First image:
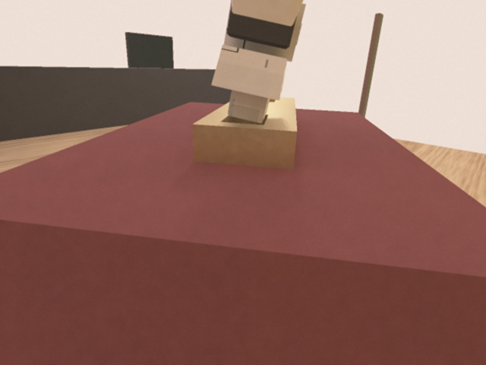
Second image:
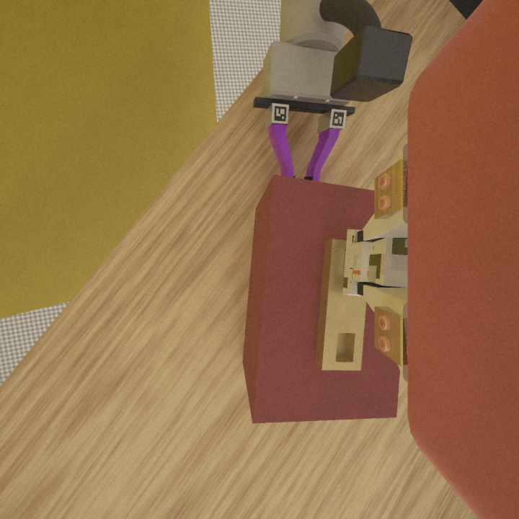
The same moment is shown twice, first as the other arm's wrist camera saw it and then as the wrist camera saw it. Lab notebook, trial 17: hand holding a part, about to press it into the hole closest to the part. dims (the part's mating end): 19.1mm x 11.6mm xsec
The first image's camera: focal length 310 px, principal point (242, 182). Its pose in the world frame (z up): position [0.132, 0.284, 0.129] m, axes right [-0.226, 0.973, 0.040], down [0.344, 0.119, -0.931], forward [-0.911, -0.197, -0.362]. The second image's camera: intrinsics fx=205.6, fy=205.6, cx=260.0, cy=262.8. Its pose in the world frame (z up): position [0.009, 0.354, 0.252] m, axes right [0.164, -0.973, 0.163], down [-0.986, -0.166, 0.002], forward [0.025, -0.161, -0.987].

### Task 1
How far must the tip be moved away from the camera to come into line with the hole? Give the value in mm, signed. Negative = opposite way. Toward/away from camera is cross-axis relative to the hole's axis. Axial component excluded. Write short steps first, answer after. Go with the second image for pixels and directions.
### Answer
The second image: tip at (352, 262), hole at (352, 264)
The first image: tip at (248, 115), hole at (246, 118)
Let g be the gap along the axis, d the offset away from the second image's camera, and s the offset downward in the second image
s ≈ -1.0 mm
In the second image it looks 0.1 mm out along the axis: 0.55 g + 0.83 d = 0.1
In the first image it looks 0.9 mm out along the axis: 0.99 g + 0.01 d + 0.16 s = 0.9
Solving: g = 1.1 mm, d = -0.6 mm
Final answer: 0.6
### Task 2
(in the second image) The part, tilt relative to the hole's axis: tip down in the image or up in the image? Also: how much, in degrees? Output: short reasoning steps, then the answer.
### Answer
Tip at (352, 262)
50 mm back along its center line: (396, 262)
If it were straight, that would be at (411, 262)
The difference has a component of 0.1 px up in the image
At about 1.97 px/mm, that's 0.1 / 1.97 = 0.1 mm
Its back end leans asin(0.1 / 50) = 0° that way
Final answer: 0°
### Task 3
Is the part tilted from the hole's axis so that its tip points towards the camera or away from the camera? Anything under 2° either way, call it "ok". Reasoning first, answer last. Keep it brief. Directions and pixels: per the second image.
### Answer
If it were straight, the part would be seen about 33° from end-on
It's seen about 24° from end-on
Its back end leans 33 - 24 = 9° towards the camera, so its tip points away from the camera
Final answer: Away
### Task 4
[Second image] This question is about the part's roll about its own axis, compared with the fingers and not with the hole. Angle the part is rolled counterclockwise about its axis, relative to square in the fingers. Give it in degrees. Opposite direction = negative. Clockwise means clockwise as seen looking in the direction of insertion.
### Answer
-4
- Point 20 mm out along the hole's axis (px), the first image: (249, 56)
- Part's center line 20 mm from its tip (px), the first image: (260, 54)
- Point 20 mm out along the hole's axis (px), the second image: (370, 264)
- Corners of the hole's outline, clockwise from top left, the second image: (344, 248), (361, 250), (359, 279), (342, 277)
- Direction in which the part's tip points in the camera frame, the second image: [0.00, 0.00, 1.00]
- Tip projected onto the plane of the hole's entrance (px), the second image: (351, 262)
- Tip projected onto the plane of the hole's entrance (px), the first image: (247, 118)
